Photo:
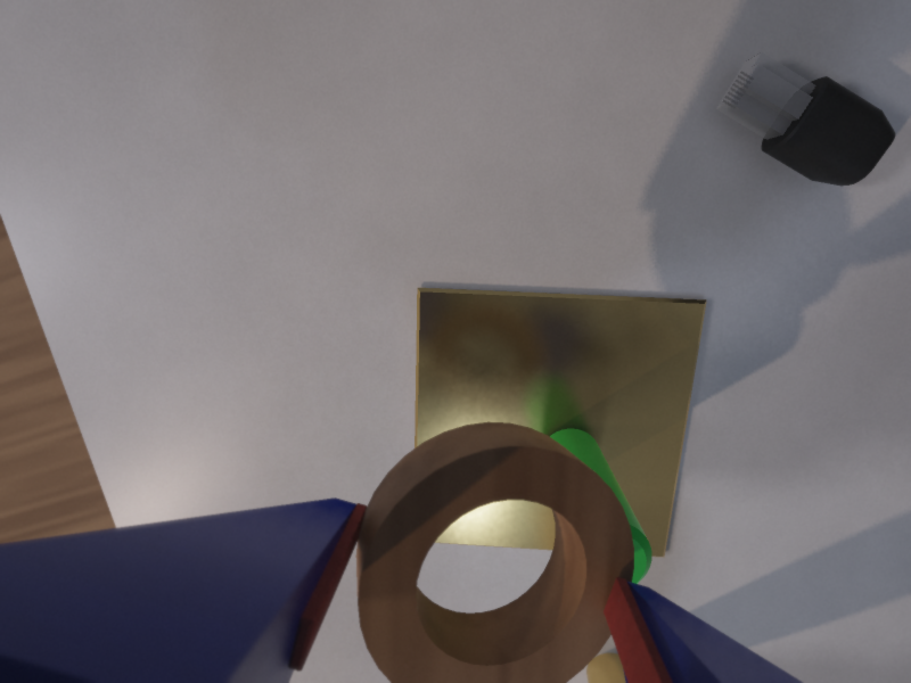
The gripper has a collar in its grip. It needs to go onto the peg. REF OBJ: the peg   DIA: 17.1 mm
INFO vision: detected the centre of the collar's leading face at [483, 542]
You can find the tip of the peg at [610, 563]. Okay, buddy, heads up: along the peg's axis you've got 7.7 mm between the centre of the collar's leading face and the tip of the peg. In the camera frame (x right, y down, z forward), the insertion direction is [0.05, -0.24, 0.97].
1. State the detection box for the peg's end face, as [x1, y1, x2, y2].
[575, 533, 646, 592]

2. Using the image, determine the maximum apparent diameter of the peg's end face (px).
71 px

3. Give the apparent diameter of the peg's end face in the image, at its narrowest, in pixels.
59 px

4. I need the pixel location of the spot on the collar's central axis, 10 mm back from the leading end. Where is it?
[500, 576]

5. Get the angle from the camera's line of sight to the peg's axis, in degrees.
40°

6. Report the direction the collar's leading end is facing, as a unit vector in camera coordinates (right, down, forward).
[-0.22, -0.14, 0.97]

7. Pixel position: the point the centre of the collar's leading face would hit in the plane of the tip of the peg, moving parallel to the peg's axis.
[483, 516]

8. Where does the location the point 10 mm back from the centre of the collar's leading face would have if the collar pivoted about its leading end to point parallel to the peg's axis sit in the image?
[483, 582]

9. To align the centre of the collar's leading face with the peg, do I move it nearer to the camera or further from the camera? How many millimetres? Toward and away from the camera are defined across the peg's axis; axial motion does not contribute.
Further, 15.0 mm

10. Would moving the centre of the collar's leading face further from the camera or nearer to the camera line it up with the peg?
Further

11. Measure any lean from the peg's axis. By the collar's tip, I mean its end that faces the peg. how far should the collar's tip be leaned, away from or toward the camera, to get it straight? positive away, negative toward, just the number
-2°

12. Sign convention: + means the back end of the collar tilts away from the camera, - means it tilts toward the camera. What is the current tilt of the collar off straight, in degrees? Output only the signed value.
-2

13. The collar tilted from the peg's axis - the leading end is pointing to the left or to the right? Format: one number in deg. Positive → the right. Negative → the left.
-16

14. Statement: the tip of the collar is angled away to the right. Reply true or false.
false

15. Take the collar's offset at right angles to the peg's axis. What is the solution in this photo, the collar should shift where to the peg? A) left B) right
B
